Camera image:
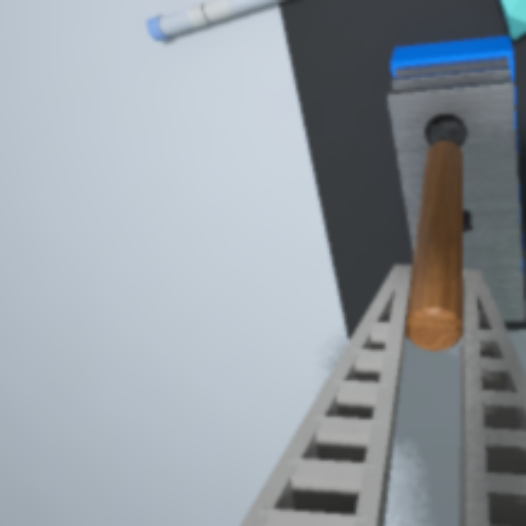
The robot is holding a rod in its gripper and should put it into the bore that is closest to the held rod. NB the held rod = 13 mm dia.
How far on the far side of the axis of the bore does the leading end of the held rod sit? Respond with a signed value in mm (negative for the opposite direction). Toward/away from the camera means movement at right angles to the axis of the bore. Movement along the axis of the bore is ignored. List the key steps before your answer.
Tip at (444, 156), bore at (445, 133)
Gap along the axis ≈ 11.6 mm
Pushed straight in, it lands at (445, 141)
Its miss has a component of 8.5 px away from the camera
Scale that way ≈ 2.46 px/mm
Offset = 8.5 / 2.46 = 3.5 mm
Answer: +3.5
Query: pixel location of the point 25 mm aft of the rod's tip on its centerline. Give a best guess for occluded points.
(442, 192)
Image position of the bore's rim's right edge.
(467, 134)
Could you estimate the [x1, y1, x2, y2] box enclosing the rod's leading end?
[429, 142, 459, 169]
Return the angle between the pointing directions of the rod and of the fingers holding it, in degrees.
0
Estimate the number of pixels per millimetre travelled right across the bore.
2.7
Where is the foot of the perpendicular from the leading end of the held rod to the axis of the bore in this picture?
(444, 147)
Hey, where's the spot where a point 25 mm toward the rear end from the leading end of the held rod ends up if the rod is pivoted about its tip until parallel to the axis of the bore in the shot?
(441, 192)
